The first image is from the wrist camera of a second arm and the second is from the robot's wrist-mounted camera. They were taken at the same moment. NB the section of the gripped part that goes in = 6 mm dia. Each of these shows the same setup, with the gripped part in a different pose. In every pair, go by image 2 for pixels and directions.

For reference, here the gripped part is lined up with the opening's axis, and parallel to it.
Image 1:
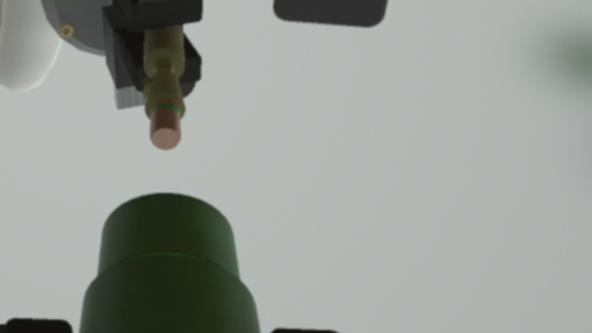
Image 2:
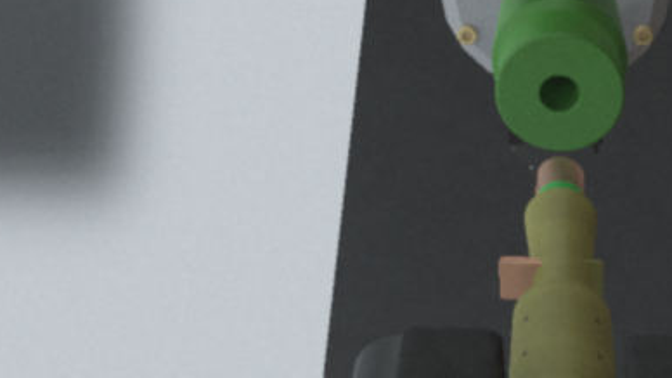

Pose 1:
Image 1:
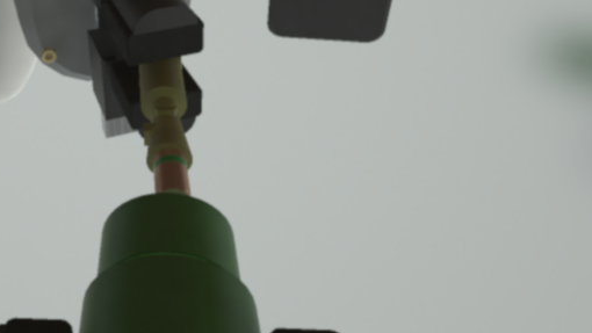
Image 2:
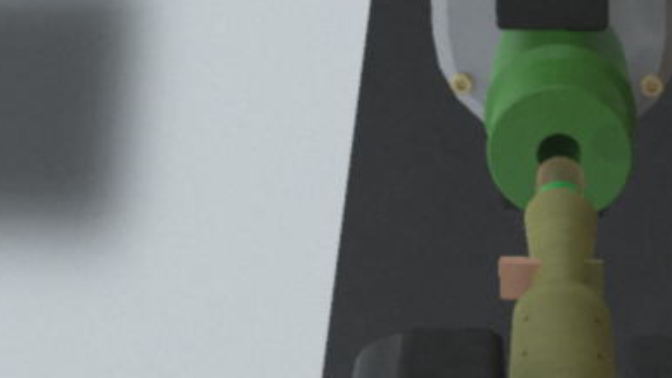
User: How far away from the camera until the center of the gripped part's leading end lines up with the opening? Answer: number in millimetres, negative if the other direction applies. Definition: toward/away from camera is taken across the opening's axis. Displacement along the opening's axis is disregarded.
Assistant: 1.2

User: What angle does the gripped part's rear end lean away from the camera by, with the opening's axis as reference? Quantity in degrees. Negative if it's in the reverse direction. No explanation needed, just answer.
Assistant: 3

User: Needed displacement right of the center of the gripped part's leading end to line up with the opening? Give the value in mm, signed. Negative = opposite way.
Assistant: -0.1

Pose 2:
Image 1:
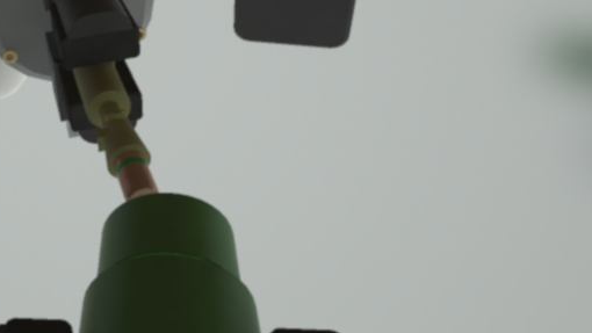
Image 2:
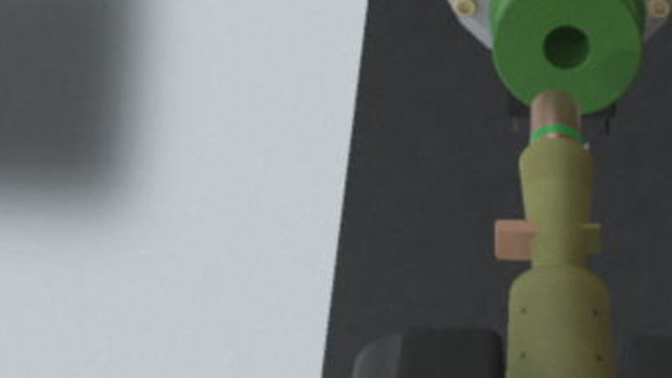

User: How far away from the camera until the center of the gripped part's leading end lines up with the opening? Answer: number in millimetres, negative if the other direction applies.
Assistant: -3.9

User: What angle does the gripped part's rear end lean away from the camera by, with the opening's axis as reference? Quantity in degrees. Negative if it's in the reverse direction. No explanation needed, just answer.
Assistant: 17

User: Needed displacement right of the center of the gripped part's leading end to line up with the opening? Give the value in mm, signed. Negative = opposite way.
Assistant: 1.4

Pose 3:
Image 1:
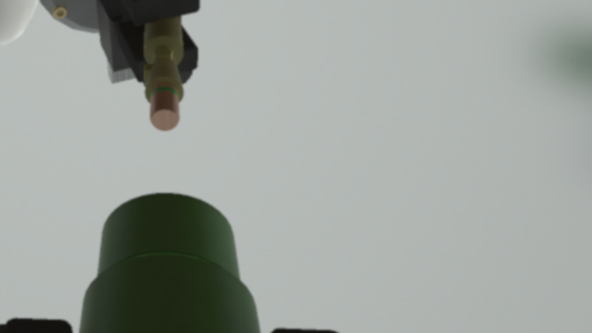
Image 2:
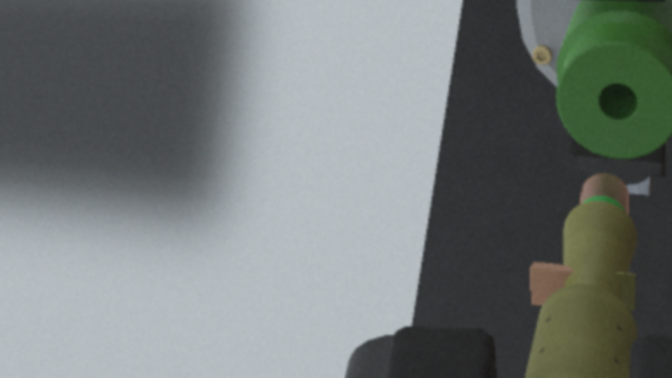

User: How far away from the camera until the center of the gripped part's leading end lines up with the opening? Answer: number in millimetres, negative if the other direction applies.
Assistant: -0.1

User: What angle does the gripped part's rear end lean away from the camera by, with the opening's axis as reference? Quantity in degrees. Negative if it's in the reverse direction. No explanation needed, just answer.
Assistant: 0

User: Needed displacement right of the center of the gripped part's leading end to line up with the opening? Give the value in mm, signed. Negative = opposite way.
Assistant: 0.0

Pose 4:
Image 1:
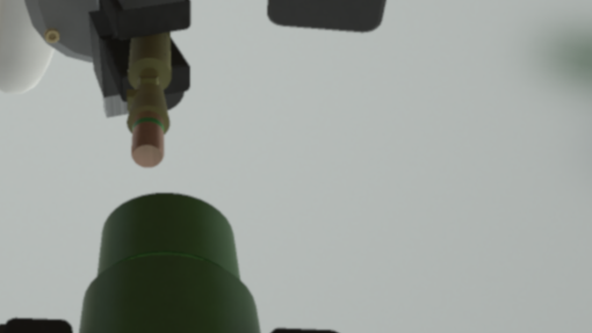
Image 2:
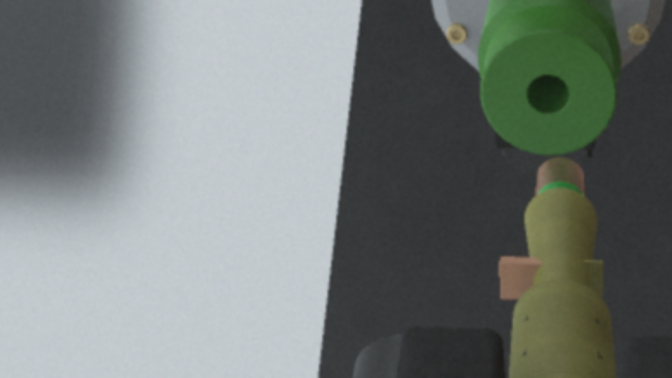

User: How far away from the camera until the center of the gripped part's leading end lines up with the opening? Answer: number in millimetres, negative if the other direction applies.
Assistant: -3.2

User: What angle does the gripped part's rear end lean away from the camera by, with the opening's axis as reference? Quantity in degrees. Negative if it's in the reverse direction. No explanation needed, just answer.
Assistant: 0

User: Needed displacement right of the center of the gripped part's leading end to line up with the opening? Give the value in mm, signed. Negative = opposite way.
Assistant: -1.7

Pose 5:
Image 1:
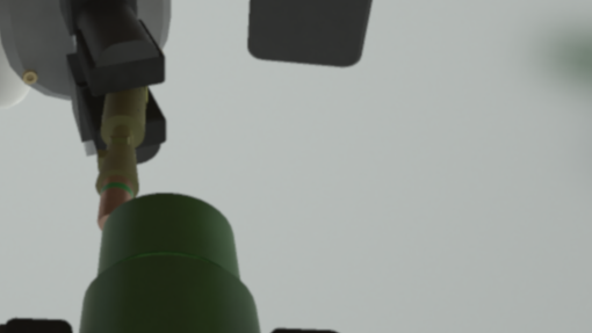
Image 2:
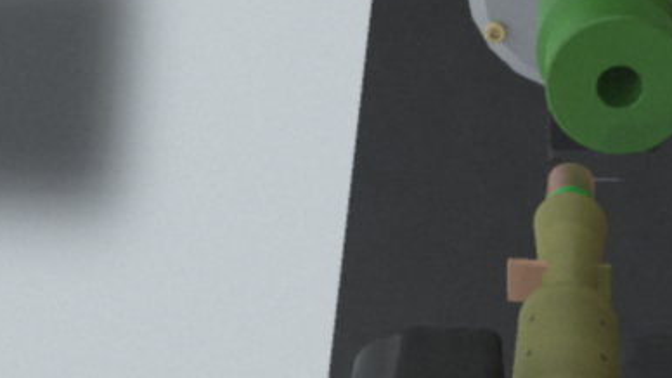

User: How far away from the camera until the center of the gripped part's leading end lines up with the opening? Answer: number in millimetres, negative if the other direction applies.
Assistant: -8.6

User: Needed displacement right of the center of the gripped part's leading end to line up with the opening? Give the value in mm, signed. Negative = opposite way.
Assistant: 7.6
